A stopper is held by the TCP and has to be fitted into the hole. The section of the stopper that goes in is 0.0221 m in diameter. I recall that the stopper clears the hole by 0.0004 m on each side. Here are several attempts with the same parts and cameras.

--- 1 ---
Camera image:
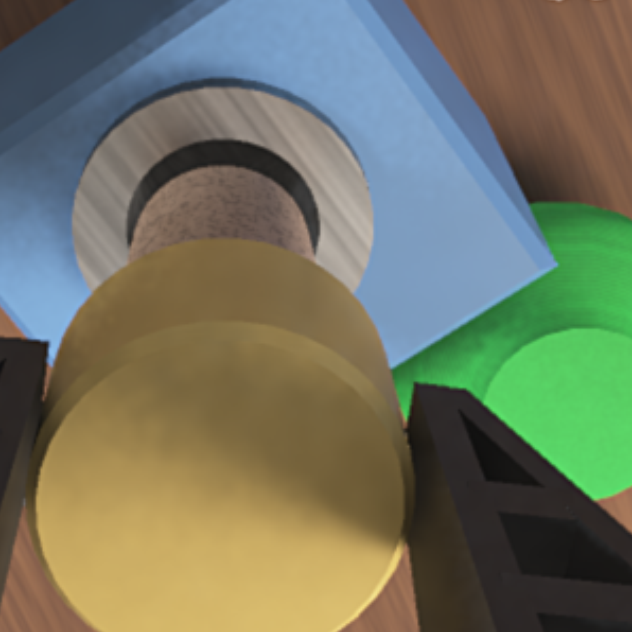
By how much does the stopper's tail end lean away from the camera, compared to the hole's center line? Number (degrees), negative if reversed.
-2
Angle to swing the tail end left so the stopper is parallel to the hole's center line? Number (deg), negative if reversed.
1

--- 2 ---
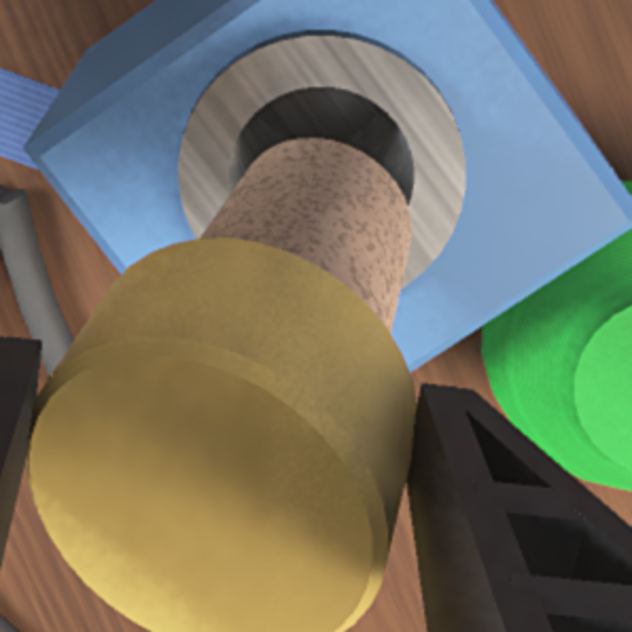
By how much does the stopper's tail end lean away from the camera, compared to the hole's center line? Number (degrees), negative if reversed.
9
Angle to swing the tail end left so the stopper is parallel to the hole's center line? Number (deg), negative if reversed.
-15
